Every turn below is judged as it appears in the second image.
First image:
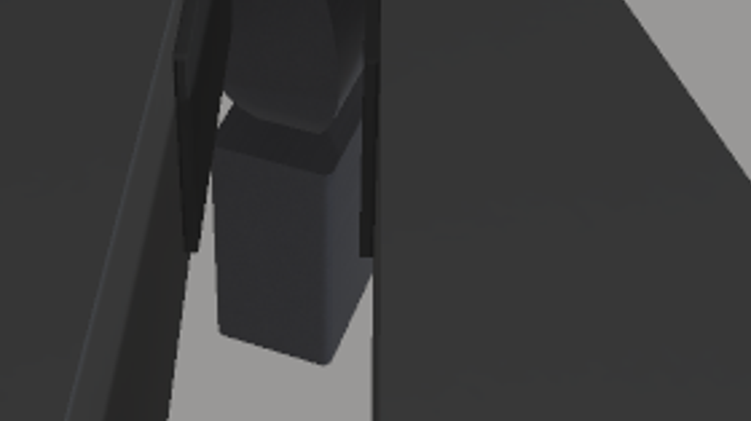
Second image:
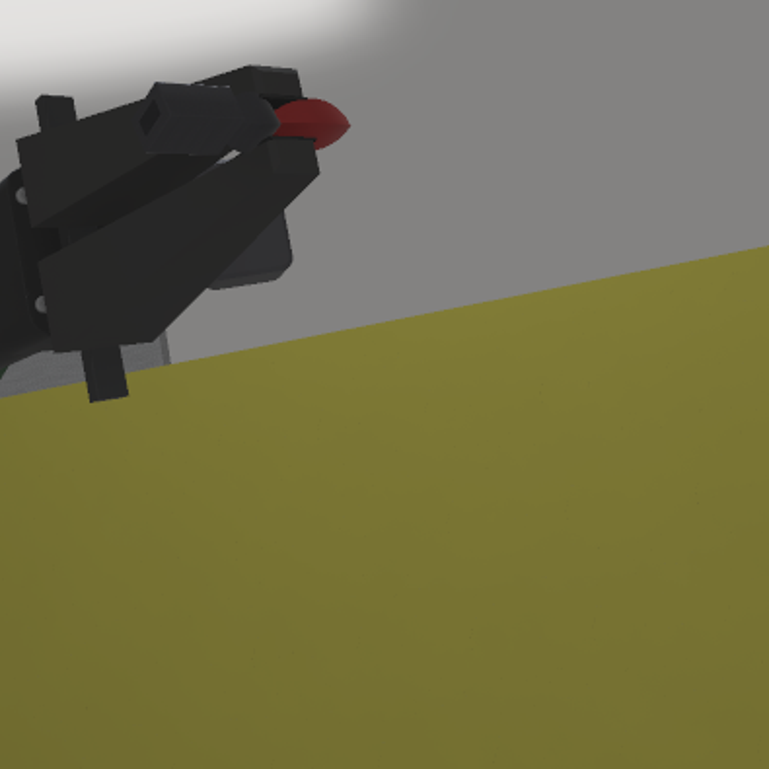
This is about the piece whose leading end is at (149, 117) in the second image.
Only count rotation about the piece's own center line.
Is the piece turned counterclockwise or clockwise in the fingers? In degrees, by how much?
counterclockwise, 19 deg
